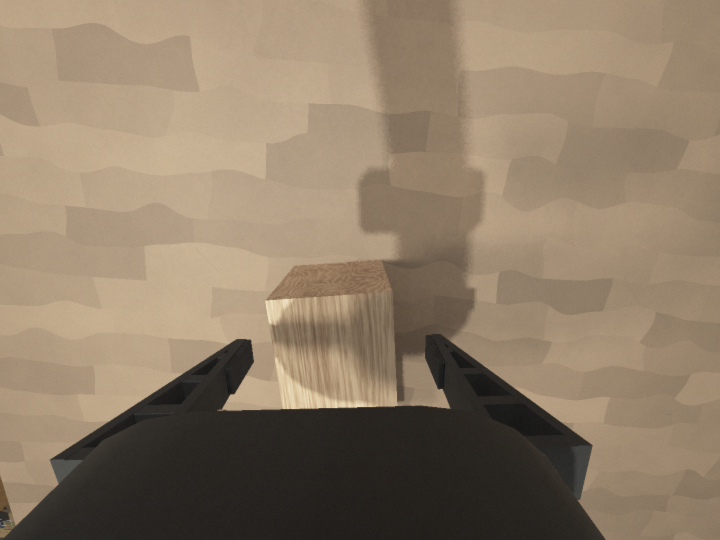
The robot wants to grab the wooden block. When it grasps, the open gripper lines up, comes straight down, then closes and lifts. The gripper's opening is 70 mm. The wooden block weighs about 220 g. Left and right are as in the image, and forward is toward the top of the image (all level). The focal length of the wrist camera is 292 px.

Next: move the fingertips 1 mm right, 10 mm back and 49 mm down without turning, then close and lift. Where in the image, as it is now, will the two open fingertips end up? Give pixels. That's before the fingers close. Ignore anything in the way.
(284, 320) and (406, 317)

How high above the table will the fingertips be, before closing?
31 mm

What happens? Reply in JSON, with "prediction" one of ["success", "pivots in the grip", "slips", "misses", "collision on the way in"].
{"prediction": "success"}

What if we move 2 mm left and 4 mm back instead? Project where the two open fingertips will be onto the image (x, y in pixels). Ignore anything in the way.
(249, 358) and (420, 354)
